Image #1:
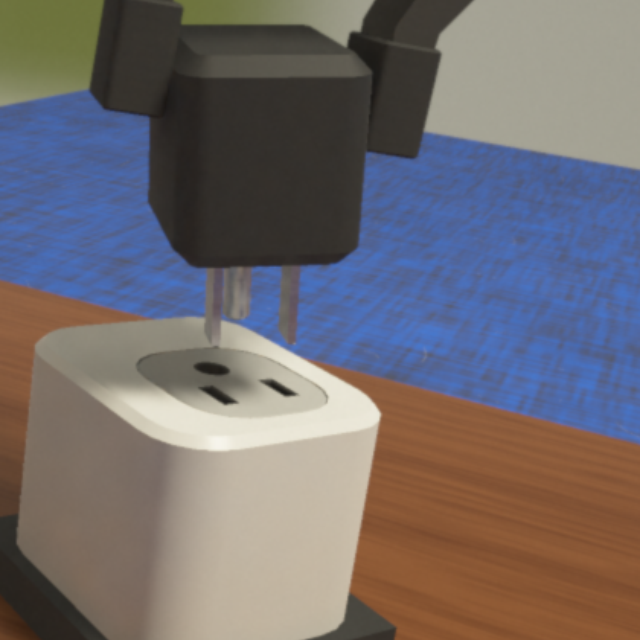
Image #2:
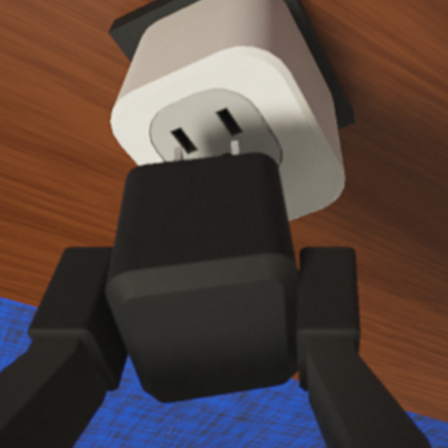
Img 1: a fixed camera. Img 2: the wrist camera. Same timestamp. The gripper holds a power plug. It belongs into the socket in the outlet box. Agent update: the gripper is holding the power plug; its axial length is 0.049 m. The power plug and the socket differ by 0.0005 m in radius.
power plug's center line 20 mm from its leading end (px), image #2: [212, 228]
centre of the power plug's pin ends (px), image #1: [243, 328]
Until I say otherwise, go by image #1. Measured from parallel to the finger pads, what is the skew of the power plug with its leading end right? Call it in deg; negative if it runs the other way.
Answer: 9.7
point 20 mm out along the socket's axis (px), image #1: [247, 269]
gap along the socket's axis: 9.5 mm
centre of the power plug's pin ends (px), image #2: [211, 171]
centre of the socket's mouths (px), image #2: [217, 146]
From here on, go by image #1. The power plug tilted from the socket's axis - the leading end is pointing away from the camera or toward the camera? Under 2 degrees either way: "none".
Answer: away
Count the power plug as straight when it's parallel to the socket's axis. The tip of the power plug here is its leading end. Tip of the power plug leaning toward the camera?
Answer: No
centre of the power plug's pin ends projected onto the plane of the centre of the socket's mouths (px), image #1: [235, 380]
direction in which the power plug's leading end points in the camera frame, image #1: [-0.02, 0.94, 0.34]
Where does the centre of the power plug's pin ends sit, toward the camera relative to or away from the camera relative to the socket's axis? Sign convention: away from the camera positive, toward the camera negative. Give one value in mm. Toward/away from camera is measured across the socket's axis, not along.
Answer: 0.4
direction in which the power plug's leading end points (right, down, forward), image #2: [-0.17, -0.61, 0.77]
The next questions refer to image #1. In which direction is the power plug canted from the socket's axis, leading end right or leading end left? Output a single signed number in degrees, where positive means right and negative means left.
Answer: 5.1
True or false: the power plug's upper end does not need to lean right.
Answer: false
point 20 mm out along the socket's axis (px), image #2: [210, 200]
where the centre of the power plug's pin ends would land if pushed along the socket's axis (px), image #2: [214, 147]
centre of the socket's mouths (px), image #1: [231, 380]
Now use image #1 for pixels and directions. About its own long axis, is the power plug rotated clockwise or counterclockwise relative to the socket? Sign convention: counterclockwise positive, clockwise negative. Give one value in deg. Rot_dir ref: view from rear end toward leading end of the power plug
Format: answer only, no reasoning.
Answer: -23.7
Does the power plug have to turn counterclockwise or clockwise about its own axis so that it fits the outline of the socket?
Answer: counterclockwise
